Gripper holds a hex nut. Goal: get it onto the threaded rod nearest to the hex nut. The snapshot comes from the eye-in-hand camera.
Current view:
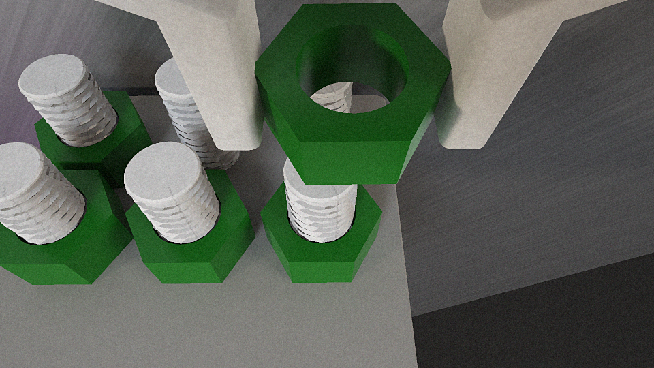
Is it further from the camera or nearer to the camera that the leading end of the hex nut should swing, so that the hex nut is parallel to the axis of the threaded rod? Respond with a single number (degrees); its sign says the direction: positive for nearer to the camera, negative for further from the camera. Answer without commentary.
8

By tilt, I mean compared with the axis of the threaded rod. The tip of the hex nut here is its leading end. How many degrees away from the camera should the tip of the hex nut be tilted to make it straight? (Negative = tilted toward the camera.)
-8°
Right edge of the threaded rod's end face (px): (356, 169)
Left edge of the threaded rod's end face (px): (285, 167)

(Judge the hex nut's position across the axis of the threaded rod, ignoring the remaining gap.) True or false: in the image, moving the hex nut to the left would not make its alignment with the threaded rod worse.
True

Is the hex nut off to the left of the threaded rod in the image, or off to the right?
It's off to the right.
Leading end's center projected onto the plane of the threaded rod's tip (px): (345, 168)
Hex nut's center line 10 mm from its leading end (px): (351, 82)
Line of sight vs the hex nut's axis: 34 degrees

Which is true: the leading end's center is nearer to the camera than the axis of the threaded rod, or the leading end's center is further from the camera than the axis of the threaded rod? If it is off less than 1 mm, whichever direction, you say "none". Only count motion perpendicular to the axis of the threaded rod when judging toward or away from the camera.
none

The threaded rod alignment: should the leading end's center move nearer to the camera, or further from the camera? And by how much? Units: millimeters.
Nearer, 0.3 mm
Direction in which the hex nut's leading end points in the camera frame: [0.01, 0.43, 0.90]
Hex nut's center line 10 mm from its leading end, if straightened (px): (351, 75)
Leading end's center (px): (348, 119)
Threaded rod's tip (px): (320, 168)
